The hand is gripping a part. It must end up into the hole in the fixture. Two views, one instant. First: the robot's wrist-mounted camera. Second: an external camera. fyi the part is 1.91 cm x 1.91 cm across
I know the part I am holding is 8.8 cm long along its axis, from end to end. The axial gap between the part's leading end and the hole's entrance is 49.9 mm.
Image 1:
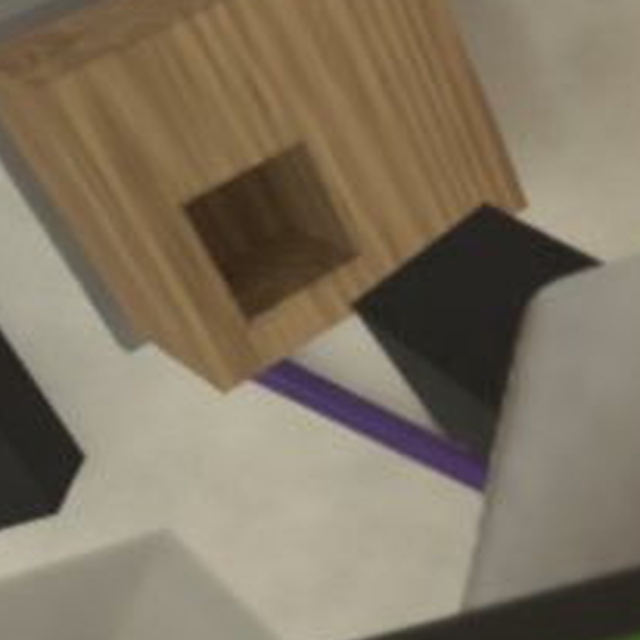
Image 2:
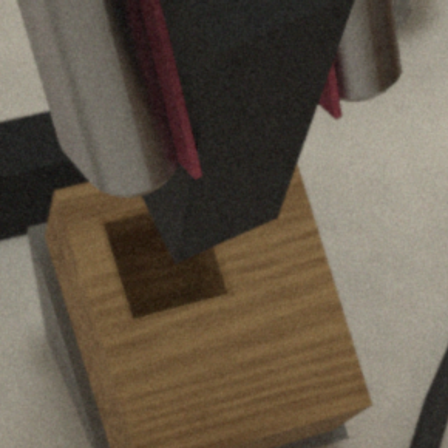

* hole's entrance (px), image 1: (278, 233)
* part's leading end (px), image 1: (459, 314)
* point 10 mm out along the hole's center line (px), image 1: (309, 246)
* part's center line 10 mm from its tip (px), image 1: (502, 342)
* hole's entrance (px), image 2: (166, 257)
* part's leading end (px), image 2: (201, 190)
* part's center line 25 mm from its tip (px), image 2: (212, 138)
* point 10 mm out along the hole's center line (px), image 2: (172, 245)
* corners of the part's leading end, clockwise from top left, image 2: (124, 162), (227, 117), (277, 218), (175, 263)
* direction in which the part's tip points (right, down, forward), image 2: [-0.15, 0.12, 0.98]
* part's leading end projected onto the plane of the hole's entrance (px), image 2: (166, 257)
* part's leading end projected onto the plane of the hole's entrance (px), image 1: (278, 233)

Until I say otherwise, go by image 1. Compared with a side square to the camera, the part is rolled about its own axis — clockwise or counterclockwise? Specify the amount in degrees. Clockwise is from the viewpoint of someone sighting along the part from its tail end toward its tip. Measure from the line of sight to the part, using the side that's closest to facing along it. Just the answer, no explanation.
20 deg clockwise

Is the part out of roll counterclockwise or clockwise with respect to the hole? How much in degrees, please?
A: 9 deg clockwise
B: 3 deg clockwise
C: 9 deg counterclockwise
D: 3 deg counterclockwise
C

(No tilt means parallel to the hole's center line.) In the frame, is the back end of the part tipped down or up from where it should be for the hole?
down

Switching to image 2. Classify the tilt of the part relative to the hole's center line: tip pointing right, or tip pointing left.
right

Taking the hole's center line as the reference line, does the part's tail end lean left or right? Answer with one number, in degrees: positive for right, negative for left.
-4
